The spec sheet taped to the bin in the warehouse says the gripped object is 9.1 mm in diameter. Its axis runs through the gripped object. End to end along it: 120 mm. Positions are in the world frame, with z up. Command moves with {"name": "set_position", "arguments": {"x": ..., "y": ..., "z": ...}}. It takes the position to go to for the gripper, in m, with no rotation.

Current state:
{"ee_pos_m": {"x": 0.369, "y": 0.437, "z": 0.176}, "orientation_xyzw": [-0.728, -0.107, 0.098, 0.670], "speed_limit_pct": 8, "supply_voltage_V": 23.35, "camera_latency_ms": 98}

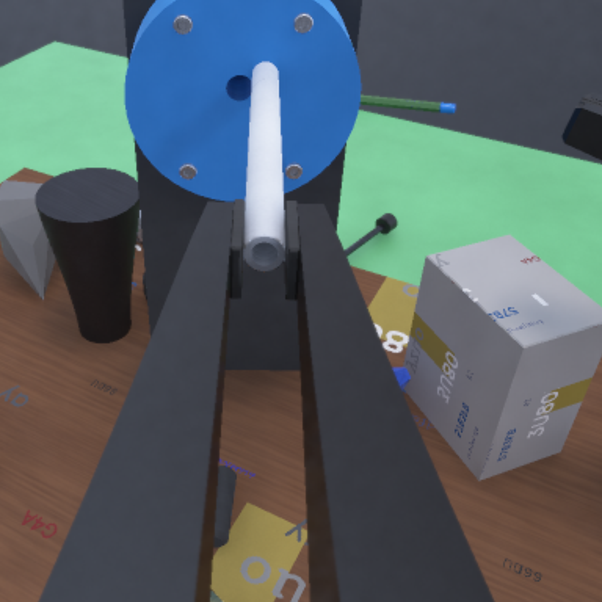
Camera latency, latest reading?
98 ms

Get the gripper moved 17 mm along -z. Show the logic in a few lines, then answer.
Now at {"x": 0.369, "y": 0.437, "z": 0.176}
Move by {"x": 0.000, "y": 0.000, "z": -0.017}
x: 0.369 + 0.000 = 0.369
y: 0.437 + 0.000 = 0.437
z: 0.176 - 0.017 = 0.159
So: {"name": "set_position", "arguments": {"x": 0.369, "y": 0.437, "z": 0.159}}
